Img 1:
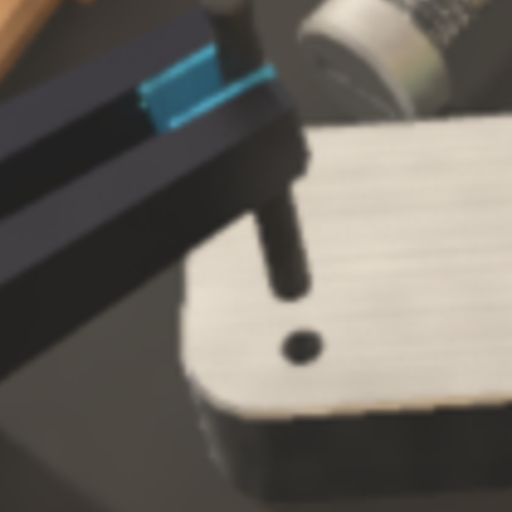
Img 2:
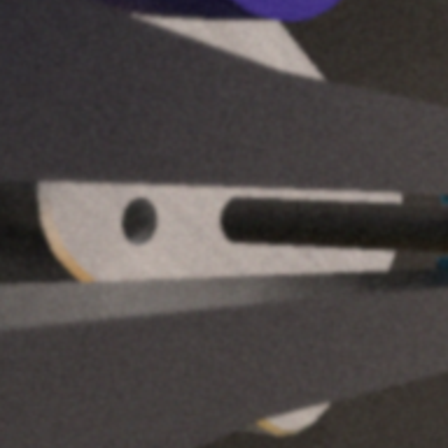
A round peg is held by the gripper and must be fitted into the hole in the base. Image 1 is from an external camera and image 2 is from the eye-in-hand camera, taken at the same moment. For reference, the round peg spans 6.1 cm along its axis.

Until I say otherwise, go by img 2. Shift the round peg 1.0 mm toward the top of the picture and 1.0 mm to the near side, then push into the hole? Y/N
No. That move goes the wrong way. Move the round peg 1.0 mm toward the bottom of the picture and 1.0 mm to the near side. Then push it straight in.
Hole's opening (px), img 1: [302, 346]
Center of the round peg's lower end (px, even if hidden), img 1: [291, 287]
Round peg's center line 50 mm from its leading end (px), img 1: [238, 52]
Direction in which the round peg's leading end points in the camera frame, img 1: [0.03, 0.64, 0.76]
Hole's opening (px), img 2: [139, 221]
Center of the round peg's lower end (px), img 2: [231, 219]
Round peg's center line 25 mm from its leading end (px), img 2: [417, 228]
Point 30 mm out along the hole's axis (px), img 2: [350, 237]
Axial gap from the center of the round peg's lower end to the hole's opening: 12.5 mm
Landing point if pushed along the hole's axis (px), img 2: [146, 213]
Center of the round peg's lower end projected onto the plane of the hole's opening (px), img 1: [305, 337]
